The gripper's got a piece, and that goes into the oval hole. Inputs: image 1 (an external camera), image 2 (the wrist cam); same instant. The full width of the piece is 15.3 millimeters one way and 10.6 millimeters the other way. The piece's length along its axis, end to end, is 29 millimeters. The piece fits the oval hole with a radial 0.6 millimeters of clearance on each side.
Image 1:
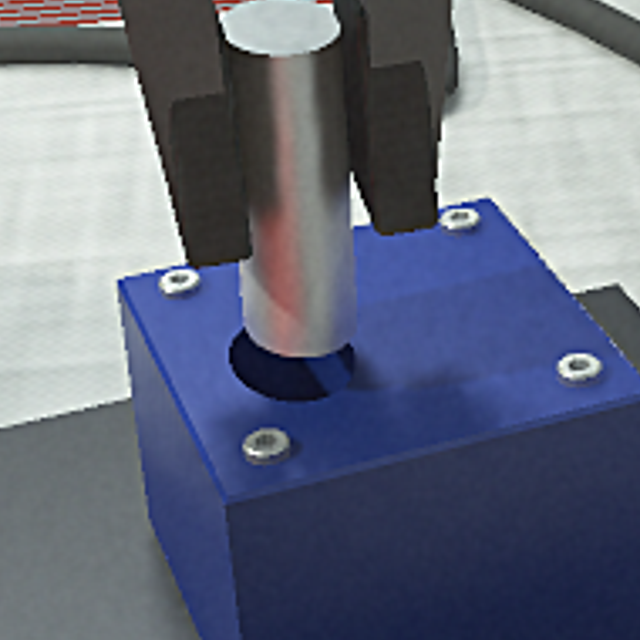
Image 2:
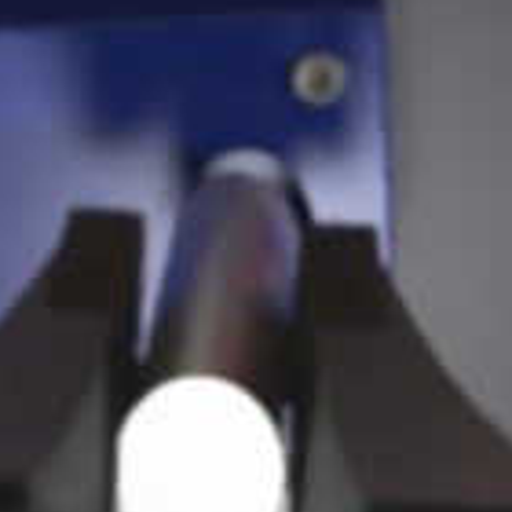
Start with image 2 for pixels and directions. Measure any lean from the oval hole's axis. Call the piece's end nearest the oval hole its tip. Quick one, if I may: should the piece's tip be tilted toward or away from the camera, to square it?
Away
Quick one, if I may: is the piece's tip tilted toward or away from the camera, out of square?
Toward
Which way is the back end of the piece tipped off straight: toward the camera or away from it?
The back end is tipped away from the camera.
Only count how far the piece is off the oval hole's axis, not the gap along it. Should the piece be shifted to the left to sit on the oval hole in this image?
No
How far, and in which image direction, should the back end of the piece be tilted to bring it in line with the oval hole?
2° to the right
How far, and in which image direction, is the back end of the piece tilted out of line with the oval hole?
2° to the left
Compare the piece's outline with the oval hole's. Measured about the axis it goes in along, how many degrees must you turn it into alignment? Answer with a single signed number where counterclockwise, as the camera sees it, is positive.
+7 degrees
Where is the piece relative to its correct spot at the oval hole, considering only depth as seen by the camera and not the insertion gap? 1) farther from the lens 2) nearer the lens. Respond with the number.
2
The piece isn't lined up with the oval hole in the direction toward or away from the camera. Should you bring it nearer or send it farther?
Farther
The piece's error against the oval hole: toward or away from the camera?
Toward
